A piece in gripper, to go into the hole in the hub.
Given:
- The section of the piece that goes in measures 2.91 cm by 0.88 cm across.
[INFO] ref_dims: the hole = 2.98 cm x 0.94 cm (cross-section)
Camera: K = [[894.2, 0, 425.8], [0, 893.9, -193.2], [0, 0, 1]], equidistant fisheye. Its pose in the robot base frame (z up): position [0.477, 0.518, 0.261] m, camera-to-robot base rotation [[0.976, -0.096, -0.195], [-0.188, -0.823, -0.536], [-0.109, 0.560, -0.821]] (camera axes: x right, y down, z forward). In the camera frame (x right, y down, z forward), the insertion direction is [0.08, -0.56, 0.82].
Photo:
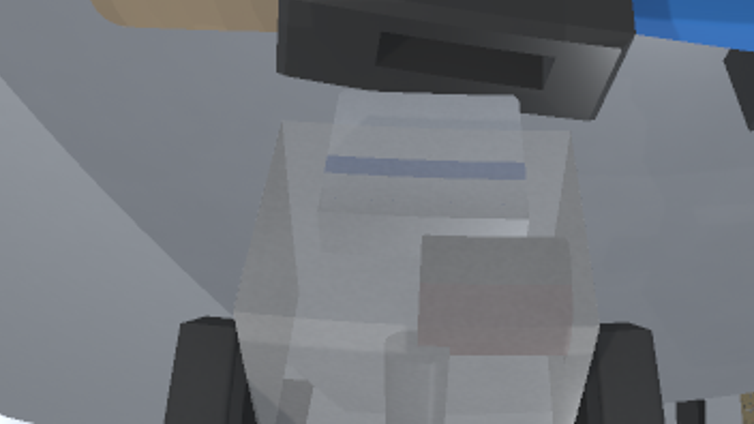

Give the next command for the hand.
Swing the piece's back end 2 degrees left and 15 degrees to the far side, pivoting on its tip. Twist it 8 degrees clockwise, as seen from its back end. Shift the piece 5.3 mm right and 2.9 mm to the near side. Then slide it straight in.

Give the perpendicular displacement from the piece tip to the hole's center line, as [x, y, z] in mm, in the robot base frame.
[5.8, 1.7, -0.1]

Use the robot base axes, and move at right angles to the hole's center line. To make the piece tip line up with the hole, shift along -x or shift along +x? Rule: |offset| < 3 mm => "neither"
+x

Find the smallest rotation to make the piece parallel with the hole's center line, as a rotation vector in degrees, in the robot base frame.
[14, -6, 0]

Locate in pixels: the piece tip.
[428, 113]

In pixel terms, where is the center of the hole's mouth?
[464, 62]

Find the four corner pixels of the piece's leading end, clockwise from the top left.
[344, 89], [513, 95], [510, 133], [345, 128]

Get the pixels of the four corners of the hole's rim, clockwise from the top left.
[380, 31], [556, 57], [542, 90], [375, 65]

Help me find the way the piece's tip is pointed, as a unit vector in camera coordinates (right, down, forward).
[0.03, -0.34, 0.94]

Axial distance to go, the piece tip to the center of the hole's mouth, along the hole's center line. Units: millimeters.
9.3 mm

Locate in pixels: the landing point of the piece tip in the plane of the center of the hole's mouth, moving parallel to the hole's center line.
[432, 70]

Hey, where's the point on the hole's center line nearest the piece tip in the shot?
[461, 105]
